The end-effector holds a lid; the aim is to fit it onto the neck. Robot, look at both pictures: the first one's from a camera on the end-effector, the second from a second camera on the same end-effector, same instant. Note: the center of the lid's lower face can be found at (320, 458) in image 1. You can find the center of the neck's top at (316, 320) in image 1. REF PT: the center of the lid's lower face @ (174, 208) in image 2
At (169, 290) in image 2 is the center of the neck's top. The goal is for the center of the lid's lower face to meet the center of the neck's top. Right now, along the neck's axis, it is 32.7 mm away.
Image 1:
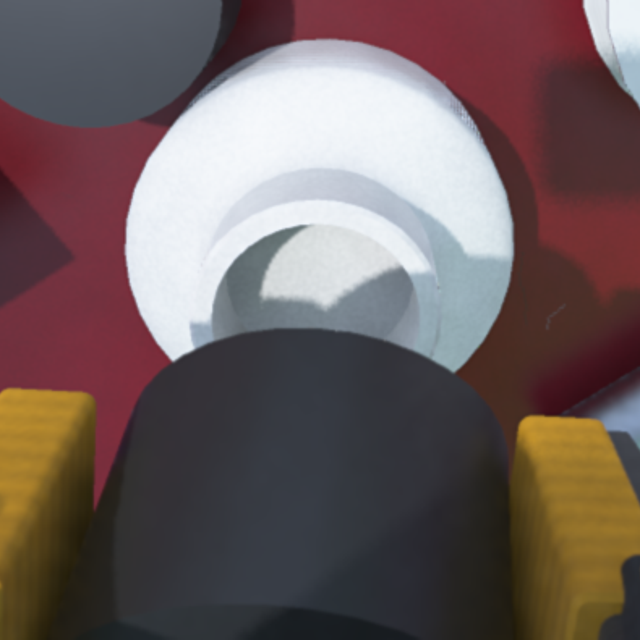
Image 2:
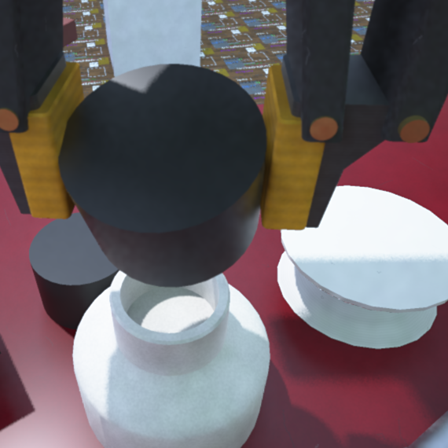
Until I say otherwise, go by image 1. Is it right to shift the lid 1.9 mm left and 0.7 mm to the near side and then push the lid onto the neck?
No. Tilt the lid's rear end 4 deg right and 20 deg to the near side, pivoting on its leading end. Then make that move, and slide it straight on.
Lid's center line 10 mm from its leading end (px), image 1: (306, 541)
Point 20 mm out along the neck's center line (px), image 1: (309, 392)
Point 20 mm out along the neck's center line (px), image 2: (168, 242)
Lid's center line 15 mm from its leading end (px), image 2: (167, 175)
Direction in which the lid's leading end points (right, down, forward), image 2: [0.13, 0.50, 0.86]
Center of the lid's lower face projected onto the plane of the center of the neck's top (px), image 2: (175, 292)
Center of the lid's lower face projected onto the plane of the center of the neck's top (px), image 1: (329, 326)
